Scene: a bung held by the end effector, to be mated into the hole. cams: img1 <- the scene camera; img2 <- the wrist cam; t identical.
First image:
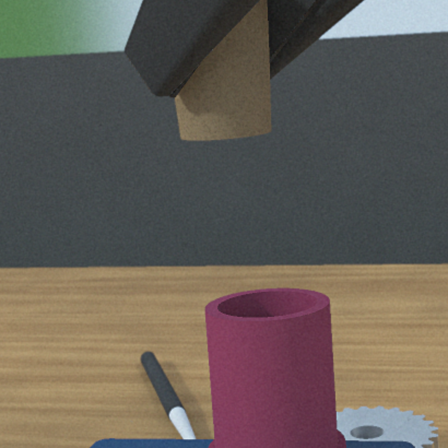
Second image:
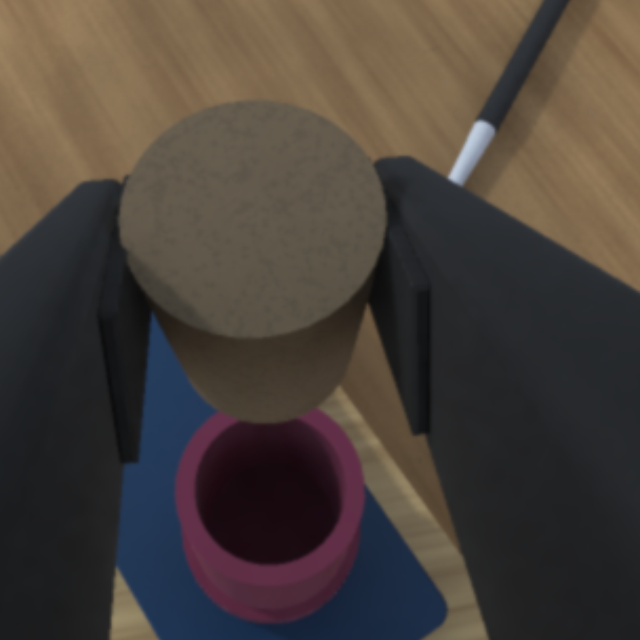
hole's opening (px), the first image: (267,303)
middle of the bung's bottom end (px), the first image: (226,134)
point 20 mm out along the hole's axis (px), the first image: (262,224)
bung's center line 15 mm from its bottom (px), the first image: (220,73)
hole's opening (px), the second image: (270,487)
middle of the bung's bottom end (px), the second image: (266,338)
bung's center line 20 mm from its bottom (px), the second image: (259,277)
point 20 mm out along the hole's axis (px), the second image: (269,458)
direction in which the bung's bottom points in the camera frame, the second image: [0.00, 0.41, 0.91]
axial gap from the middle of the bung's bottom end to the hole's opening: 4.2 cm
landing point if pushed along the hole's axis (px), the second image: (268,425)
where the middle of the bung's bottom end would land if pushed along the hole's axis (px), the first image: (237,298)

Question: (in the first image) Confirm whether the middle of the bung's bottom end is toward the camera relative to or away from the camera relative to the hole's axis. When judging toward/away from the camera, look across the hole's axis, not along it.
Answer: away

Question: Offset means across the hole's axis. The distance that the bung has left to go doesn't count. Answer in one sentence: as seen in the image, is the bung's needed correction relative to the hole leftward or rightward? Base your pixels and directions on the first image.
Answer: Its needed correction is rightward.

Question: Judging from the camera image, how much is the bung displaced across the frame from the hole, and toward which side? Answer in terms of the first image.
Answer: 7 mm toward the left

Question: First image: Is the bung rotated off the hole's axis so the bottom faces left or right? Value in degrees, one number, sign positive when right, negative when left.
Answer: +1.1

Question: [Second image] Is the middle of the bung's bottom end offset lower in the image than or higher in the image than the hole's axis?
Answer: higher
